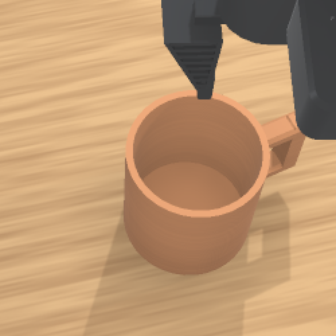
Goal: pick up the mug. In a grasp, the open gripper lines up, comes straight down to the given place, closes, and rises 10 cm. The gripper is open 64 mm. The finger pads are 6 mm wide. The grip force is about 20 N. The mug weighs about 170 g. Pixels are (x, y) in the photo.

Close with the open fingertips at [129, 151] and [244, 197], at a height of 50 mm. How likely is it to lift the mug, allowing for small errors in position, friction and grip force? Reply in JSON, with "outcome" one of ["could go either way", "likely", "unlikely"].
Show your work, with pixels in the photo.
Way in: a finger hits the mug at [259, 184].
Answer: {"outcome": "unlikely"}
